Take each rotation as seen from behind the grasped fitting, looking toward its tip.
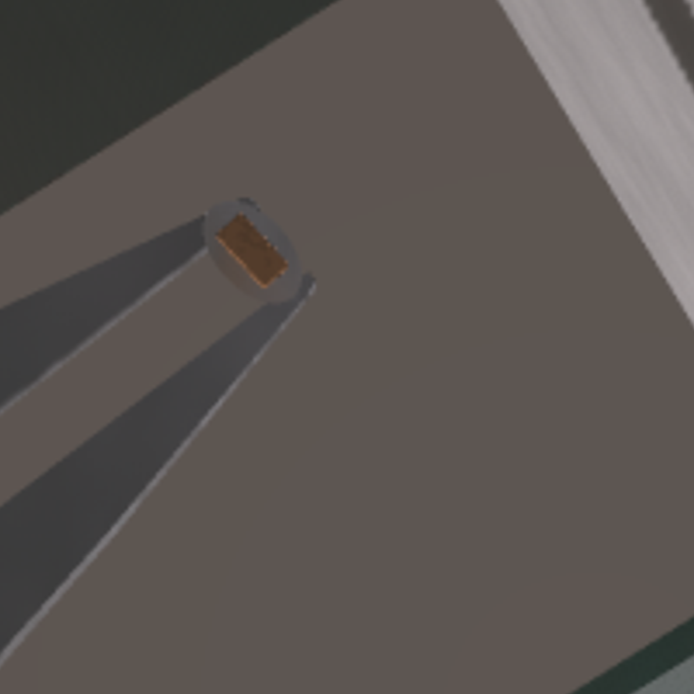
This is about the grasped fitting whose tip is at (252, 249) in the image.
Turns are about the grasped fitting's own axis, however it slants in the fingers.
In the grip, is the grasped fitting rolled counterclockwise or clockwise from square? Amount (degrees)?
Clockwise, 6°
